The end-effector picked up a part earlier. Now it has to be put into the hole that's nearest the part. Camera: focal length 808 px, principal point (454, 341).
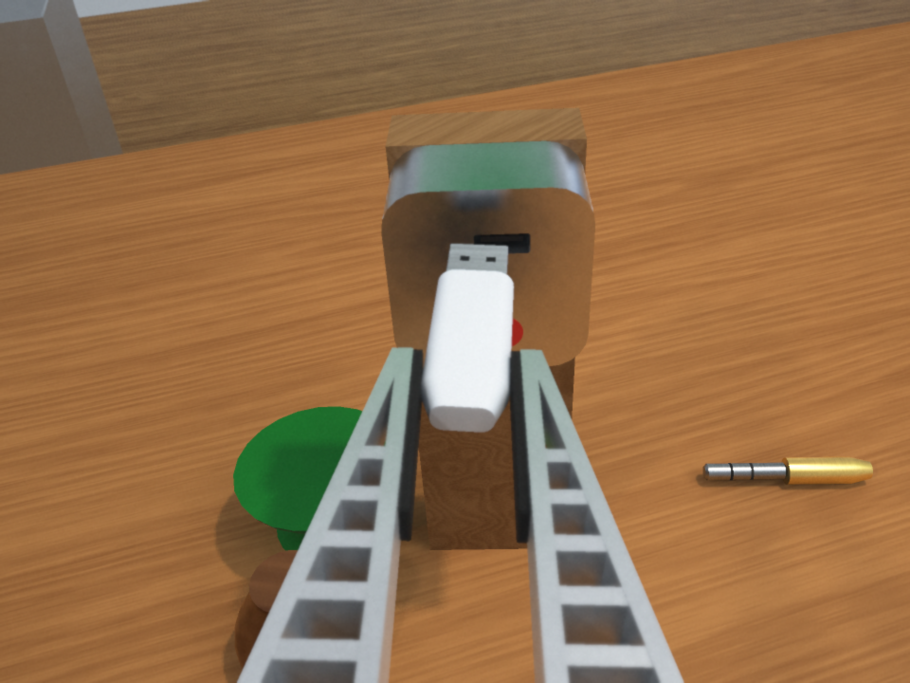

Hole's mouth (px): (502, 244)
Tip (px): (479, 253)
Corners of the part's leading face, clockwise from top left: (450, 242), (508, 245), (507, 263), (450, 261)
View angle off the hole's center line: 31 degrees
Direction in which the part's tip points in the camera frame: [0.08, -0.62, 0.78]
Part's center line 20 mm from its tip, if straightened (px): (479, 309)

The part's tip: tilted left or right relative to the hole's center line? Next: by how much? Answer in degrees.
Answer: 3 degrees right

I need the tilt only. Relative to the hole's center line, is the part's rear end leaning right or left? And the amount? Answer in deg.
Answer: 3 degrees left

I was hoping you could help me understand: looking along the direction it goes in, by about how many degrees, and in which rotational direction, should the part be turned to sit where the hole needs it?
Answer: 3° counterclockwise

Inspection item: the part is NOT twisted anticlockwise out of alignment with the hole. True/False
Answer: True

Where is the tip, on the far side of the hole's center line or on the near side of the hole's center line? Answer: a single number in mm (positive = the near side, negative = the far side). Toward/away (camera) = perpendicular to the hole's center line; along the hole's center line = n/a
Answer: 5.6

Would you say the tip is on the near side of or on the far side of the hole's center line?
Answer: Near side

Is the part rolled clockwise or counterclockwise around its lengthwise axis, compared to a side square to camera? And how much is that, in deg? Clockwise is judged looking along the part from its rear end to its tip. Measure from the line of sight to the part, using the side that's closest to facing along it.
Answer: 4 degrees counterclockwise
